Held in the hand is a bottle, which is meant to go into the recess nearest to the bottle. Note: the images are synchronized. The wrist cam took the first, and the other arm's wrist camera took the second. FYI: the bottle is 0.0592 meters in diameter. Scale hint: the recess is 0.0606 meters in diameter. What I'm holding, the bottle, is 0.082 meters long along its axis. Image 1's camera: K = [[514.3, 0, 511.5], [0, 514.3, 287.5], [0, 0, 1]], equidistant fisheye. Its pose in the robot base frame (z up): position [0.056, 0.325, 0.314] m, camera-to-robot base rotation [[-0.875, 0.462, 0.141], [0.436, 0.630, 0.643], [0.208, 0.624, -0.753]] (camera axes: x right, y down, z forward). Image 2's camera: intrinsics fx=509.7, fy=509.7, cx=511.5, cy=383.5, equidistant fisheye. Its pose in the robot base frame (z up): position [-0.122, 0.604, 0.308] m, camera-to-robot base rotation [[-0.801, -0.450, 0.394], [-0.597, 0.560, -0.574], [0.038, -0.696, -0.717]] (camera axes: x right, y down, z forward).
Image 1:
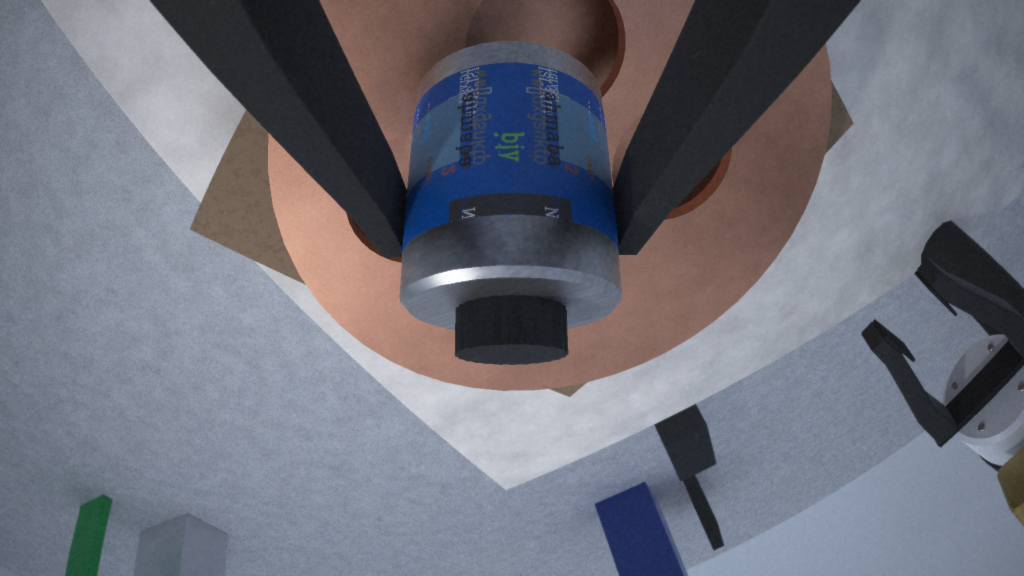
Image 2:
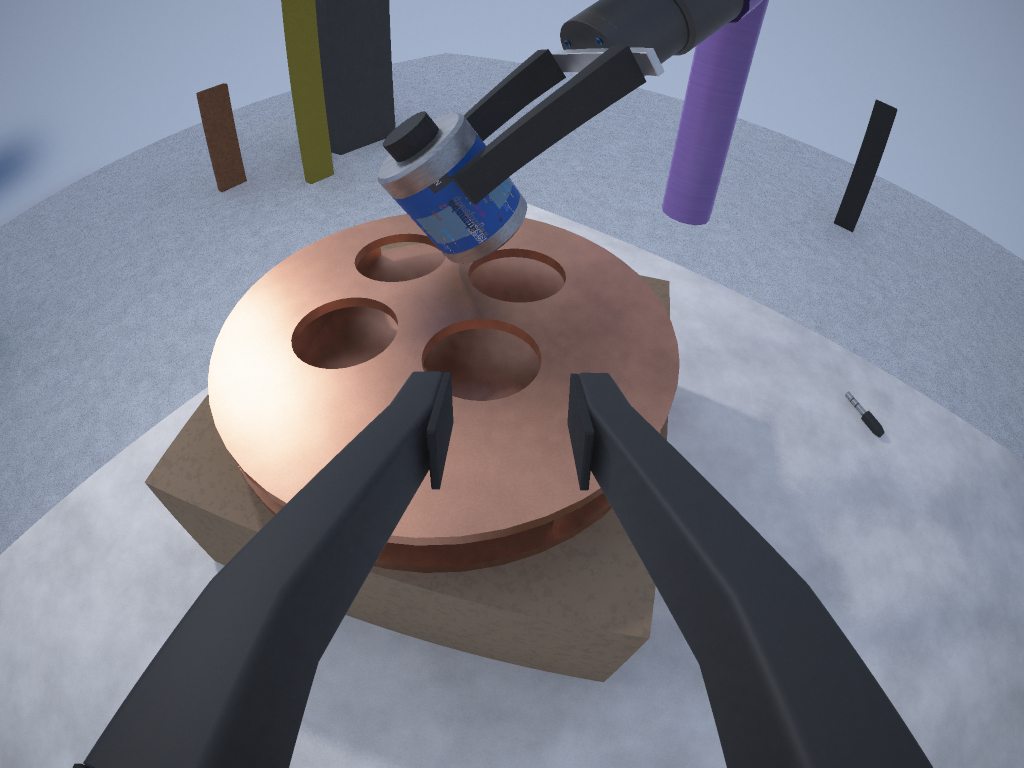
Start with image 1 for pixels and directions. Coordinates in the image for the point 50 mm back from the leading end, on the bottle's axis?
(510, 242)

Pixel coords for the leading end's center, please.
(508, 100)

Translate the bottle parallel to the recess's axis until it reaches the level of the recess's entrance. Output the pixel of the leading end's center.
(495, 80)

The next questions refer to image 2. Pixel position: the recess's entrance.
(517, 273)

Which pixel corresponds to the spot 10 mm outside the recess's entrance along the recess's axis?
(517, 259)

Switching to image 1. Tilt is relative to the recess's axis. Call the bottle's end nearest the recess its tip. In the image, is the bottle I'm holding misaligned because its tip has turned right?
Yes

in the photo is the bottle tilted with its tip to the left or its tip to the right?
right

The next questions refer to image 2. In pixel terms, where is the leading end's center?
(487, 229)

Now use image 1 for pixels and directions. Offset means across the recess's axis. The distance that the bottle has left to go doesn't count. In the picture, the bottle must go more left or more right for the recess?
More right

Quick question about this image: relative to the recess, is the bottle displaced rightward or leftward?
It's displaced leftward.

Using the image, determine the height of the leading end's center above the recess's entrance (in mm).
24 mm

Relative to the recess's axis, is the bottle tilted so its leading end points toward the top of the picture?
Yes

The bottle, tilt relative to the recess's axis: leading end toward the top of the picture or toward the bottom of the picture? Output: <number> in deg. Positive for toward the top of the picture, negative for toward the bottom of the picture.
32.4

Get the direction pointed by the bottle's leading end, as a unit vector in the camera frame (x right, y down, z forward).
[-0.01, -0.95, 0.31]

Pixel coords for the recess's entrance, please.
(548, 47)

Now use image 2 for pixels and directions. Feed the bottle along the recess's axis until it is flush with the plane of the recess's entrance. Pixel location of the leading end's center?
(486, 262)

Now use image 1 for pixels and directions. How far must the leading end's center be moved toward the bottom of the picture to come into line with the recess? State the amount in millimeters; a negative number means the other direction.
-12

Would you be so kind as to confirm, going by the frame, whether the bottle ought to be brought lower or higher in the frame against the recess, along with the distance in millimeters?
Higher, 12 mm

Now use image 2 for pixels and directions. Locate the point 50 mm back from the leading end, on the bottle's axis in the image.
(438, 169)

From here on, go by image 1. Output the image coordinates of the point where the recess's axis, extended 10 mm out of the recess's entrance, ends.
(556, 54)

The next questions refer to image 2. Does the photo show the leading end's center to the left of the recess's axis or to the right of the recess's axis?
Left

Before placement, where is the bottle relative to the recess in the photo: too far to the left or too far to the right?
It's too far to the left.

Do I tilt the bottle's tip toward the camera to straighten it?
Yes.

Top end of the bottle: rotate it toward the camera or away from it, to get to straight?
Away
